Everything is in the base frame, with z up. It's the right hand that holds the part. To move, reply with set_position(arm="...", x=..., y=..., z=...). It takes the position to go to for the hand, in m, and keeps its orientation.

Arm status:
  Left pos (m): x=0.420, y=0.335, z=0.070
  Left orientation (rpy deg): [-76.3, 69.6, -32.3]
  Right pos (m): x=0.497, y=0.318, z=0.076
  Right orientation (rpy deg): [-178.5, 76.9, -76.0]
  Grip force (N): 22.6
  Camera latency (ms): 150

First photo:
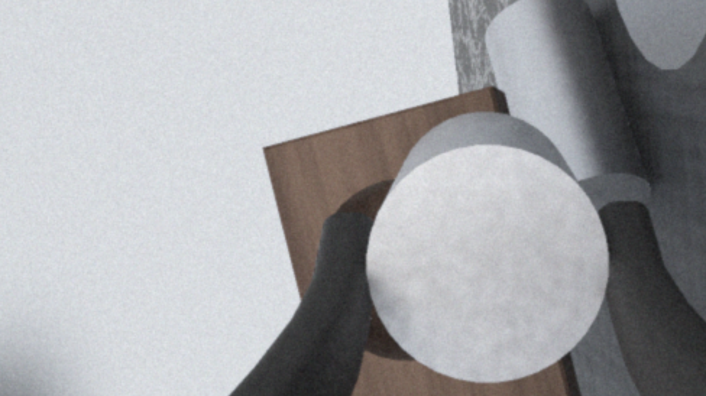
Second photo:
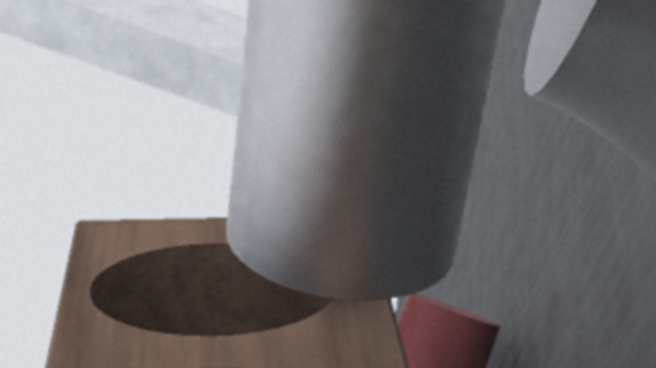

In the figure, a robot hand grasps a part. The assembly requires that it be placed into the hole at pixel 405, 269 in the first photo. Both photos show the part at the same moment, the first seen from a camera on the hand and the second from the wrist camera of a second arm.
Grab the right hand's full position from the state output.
x=0.497, y=0.318, z=0.076
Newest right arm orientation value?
[-178.5, 76.9, -76.0]
